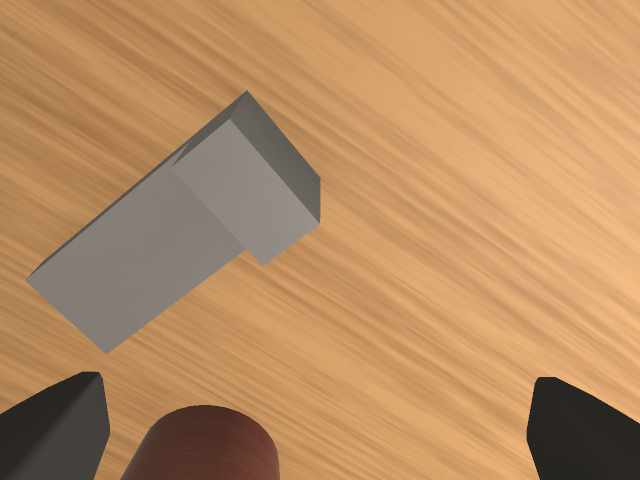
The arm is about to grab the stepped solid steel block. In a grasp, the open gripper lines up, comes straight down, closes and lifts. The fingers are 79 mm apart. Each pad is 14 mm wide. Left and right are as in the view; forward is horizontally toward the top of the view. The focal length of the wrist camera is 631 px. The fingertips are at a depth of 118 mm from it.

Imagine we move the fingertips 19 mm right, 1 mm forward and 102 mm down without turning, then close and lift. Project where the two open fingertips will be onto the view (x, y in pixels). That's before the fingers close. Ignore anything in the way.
(260, 206) and (496, 209)

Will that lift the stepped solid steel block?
No.

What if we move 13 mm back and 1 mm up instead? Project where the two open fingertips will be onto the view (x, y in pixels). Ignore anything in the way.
(113, 461) and (523, 466)

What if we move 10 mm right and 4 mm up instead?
(152, 418) and (591, 423)

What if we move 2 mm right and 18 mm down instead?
(141, 350) and (514, 354)
